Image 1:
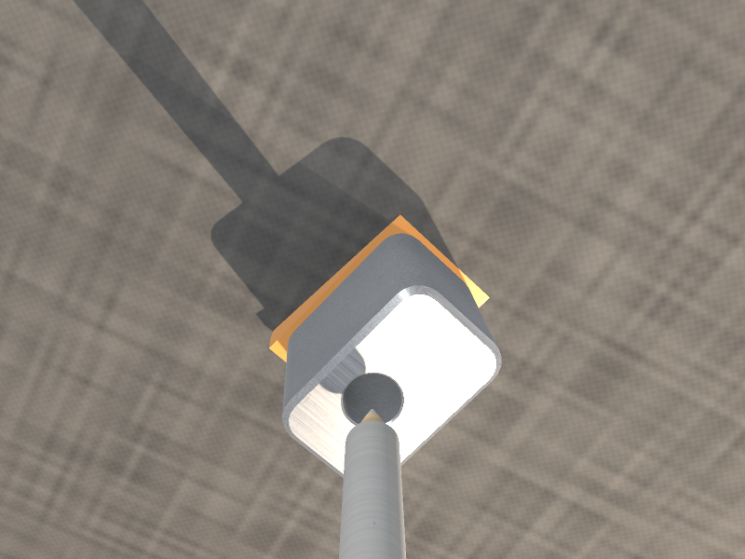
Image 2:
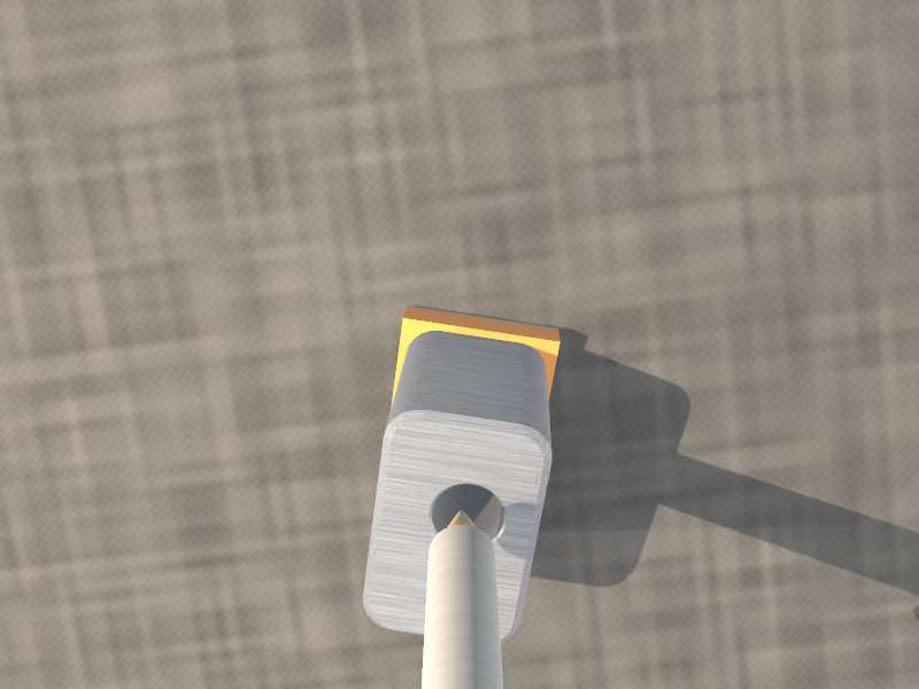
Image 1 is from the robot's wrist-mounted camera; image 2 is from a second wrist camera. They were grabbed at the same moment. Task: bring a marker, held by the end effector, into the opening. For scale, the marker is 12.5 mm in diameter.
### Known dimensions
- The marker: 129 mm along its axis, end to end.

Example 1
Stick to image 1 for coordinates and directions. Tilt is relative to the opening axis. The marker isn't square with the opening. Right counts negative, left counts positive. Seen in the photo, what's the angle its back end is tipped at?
4°
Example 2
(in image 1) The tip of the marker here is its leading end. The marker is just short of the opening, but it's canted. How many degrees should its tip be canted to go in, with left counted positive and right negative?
+4°
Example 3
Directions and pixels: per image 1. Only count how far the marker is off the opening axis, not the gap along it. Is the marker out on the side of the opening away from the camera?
Yes
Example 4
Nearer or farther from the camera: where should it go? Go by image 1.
nearer
